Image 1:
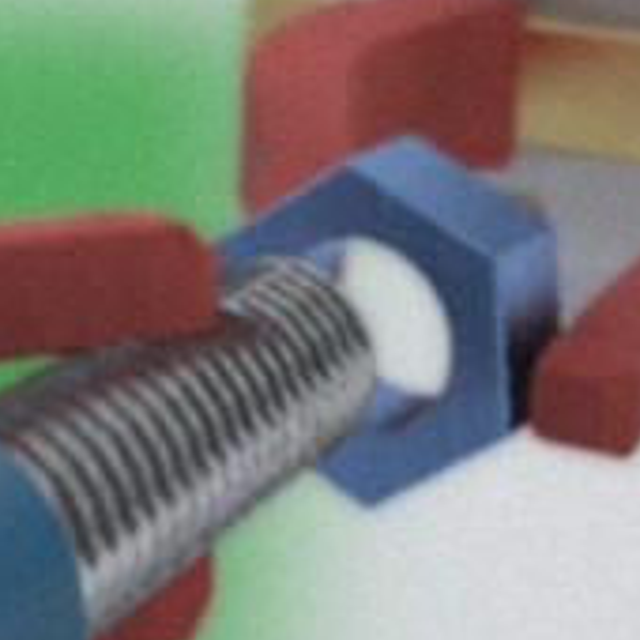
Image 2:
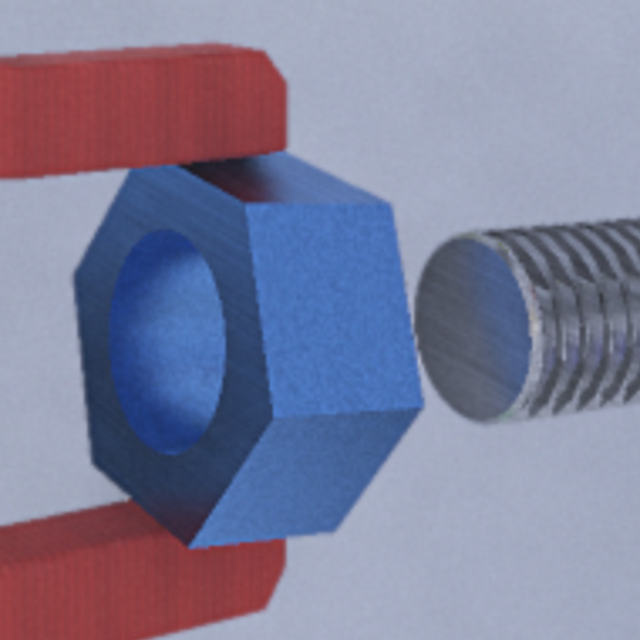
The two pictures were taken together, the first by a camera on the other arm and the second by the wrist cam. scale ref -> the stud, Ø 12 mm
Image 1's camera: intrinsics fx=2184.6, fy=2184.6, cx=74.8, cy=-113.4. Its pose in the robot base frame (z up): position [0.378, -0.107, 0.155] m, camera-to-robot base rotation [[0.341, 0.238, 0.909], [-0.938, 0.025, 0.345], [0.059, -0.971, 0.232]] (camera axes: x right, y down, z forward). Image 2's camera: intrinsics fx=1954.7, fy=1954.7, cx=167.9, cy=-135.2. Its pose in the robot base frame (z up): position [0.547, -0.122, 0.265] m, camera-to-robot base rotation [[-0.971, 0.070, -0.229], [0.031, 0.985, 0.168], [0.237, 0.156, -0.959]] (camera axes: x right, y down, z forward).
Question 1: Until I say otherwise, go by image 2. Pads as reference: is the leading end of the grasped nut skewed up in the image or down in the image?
Down

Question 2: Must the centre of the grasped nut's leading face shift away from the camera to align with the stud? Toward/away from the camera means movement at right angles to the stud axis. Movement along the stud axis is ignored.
No

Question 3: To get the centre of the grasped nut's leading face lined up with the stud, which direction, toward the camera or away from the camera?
Toward

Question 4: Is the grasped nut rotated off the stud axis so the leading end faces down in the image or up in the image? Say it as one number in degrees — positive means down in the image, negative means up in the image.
+3.0

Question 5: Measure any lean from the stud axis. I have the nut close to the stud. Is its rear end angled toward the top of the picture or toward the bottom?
Top
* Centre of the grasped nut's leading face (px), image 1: (356, 337)
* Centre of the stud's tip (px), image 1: (285, 354)
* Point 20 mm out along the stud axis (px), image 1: (406, 276)
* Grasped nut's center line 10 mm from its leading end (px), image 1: (419, 301)
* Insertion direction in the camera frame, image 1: [-0.48, 0.07, -0.87]
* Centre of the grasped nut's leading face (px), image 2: (311, 334)
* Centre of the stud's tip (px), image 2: (470, 328)
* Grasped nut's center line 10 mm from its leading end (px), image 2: (167, 340)
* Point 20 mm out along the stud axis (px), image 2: (194, 360)
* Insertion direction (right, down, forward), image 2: [0.85, 0.04, 0.53]
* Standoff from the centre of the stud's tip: 10.7 mm
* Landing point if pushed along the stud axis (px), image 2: (452, 318)
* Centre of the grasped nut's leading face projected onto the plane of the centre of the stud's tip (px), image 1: (287, 383)
